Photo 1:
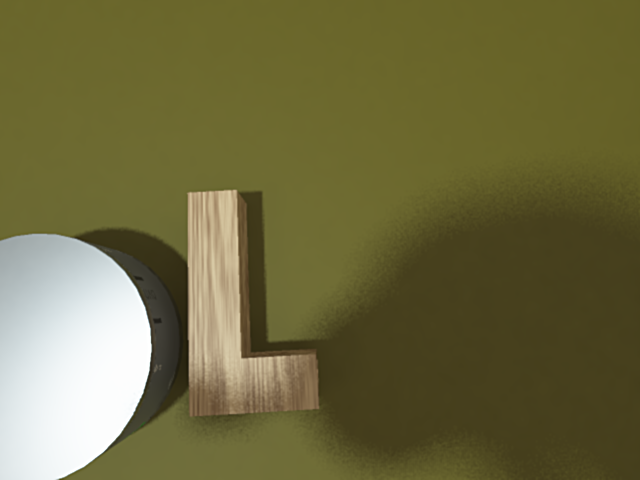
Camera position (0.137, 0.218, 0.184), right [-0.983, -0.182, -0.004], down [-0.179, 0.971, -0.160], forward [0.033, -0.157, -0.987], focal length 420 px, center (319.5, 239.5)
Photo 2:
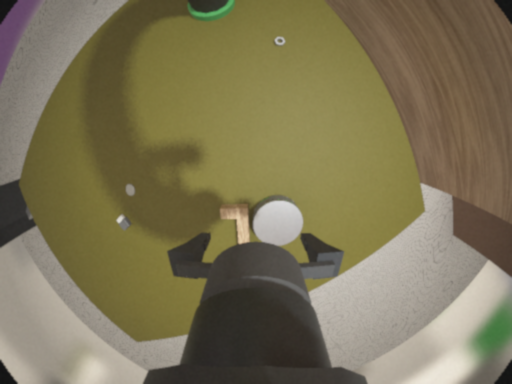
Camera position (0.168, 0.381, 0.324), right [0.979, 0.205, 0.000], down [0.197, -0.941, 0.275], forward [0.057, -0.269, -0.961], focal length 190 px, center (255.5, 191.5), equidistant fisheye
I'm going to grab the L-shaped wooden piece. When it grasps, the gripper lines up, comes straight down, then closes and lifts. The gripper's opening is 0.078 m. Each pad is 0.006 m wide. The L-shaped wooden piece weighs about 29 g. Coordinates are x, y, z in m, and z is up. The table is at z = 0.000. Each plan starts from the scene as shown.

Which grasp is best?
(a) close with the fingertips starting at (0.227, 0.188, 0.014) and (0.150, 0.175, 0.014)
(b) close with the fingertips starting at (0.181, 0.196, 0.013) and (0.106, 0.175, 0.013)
(a)

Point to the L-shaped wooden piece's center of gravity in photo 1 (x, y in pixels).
(235, 318)

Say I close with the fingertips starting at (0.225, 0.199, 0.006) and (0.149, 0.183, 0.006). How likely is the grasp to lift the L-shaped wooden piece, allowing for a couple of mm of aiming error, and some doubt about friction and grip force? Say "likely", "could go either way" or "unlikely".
likely
